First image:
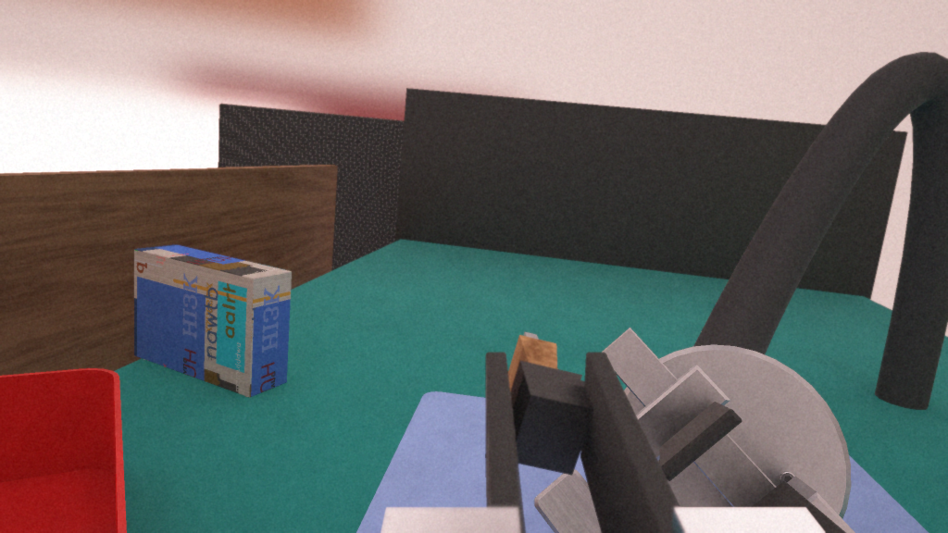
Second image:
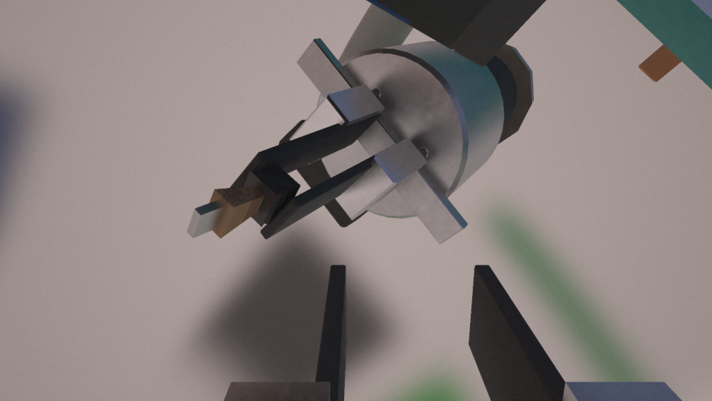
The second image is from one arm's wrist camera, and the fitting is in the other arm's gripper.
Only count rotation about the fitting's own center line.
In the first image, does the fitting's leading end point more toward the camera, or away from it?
away

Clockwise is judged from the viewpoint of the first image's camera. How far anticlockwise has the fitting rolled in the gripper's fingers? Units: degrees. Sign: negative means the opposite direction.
-15

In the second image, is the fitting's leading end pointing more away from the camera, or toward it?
toward

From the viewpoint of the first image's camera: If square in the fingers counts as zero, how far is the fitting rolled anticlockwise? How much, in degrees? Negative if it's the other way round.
-15

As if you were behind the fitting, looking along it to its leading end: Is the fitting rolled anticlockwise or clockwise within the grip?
clockwise
